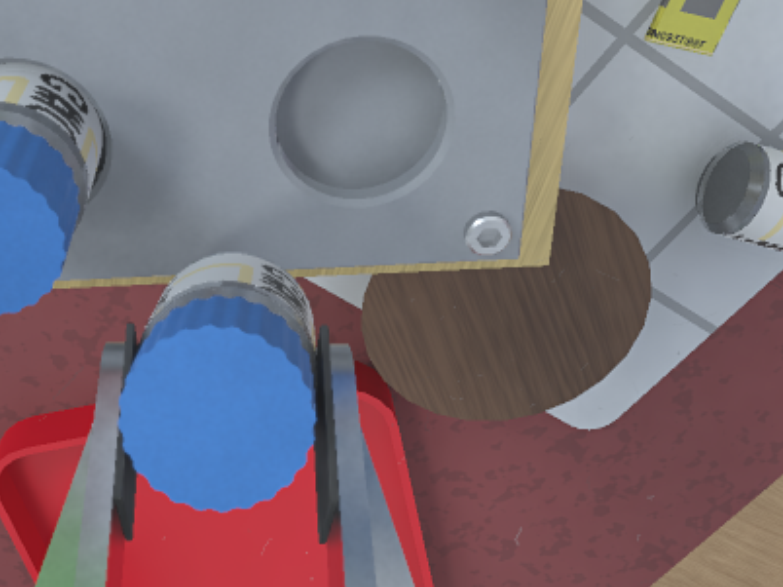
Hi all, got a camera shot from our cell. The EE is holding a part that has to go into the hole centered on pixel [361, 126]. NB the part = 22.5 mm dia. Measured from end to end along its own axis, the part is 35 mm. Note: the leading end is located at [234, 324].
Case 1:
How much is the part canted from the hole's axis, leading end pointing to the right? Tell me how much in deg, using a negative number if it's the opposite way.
1

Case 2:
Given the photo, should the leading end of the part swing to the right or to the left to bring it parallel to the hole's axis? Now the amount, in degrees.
left, 1 degree

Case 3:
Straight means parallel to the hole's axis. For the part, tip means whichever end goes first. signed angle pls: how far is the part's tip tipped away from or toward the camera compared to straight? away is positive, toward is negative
+19°

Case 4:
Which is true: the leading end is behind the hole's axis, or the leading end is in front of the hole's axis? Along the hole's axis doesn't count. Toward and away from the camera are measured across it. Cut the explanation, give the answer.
behind

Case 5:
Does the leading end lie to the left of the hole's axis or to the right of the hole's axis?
left

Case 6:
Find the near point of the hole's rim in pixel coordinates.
[354, 43]

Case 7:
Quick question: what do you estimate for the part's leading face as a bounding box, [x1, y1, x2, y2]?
[171, 262, 298, 385]

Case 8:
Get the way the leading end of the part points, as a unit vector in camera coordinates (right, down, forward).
[0.09, -0.20, 0.98]

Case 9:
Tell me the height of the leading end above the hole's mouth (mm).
13.1 mm

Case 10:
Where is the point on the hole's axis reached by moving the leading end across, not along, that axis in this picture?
[373, 166]

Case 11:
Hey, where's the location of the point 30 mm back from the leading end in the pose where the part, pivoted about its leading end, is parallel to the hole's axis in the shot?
[235, 474]

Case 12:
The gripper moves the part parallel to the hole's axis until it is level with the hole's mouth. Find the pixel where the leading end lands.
[234, 275]
